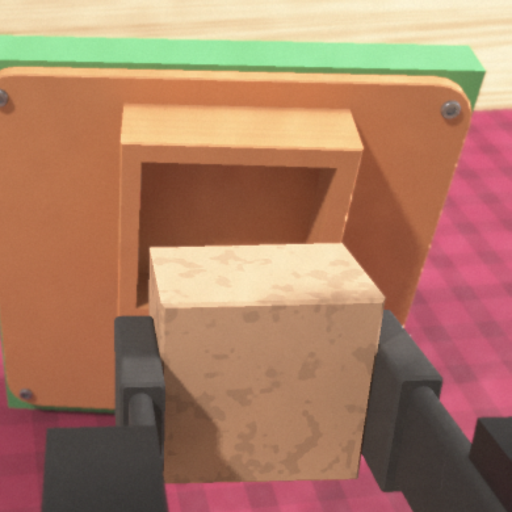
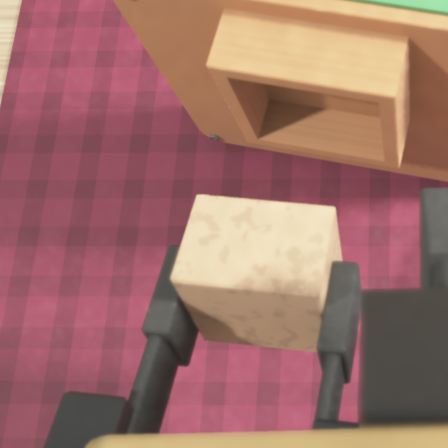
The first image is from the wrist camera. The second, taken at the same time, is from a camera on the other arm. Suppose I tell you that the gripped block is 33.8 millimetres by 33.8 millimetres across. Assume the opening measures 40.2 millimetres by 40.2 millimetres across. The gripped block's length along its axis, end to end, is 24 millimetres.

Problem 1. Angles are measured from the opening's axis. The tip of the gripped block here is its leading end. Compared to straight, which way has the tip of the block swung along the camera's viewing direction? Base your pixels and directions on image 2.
Away from the camera
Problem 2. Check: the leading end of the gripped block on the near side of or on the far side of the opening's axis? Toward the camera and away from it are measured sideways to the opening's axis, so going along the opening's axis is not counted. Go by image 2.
Near side
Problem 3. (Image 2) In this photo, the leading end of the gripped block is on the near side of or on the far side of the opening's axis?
Near side
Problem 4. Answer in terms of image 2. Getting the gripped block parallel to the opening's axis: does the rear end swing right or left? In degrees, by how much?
Left, 1°
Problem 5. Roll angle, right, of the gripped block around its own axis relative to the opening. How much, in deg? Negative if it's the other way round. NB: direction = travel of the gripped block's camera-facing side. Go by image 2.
-1
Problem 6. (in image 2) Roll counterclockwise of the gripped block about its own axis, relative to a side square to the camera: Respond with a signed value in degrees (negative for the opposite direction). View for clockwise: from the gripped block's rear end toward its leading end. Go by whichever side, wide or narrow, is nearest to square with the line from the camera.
14
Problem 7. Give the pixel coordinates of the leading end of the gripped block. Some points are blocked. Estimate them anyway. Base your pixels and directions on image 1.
(239, 329)
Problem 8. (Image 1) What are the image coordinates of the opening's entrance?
(228, 243)
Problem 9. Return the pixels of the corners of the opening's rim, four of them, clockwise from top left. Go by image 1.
(141, 161), (337, 167), (305, 315), (135, 308)
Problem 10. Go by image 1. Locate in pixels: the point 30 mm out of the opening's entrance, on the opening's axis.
(236, 334)
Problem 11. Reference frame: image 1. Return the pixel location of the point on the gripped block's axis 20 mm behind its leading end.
(261, 385)
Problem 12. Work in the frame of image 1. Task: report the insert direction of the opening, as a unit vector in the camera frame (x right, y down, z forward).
[0.07, -0.66, 0.75]
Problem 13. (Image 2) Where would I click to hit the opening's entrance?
(312, 122)
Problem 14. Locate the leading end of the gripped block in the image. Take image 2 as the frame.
(275, 235)
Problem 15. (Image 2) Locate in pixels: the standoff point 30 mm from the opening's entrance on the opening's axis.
(286, 222)
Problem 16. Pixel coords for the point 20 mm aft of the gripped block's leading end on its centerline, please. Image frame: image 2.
(259, 305)
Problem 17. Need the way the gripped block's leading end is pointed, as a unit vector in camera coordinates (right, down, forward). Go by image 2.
[0.11, -0.82, 0.56]
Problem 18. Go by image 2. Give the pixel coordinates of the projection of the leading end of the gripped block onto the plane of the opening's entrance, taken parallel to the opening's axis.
(307, 113)
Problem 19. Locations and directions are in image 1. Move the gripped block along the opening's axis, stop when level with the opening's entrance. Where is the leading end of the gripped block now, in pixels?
(229, 220)
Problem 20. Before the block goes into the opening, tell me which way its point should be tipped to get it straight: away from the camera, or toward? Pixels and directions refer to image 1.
Toward
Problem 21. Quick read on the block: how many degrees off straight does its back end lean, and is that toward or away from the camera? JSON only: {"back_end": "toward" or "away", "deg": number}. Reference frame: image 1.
{"back_end": "toward", "deg": 14}
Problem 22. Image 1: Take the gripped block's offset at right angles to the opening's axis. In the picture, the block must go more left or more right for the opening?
More left
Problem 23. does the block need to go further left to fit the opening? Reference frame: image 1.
yes
